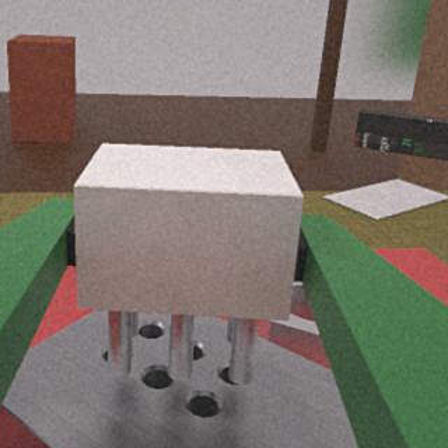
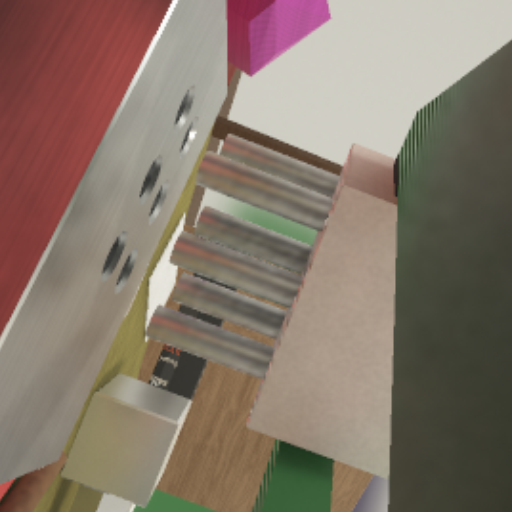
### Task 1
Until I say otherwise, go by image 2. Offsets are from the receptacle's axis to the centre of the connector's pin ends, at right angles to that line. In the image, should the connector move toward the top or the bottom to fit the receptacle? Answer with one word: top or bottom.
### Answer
top
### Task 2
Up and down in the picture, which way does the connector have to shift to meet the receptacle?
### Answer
Up
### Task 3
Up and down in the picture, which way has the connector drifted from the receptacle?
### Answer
Down
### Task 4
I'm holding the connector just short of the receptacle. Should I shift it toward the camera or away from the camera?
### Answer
I should shift it away from the camera.
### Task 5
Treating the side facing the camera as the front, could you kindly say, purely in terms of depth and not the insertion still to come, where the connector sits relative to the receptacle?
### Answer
In front of it
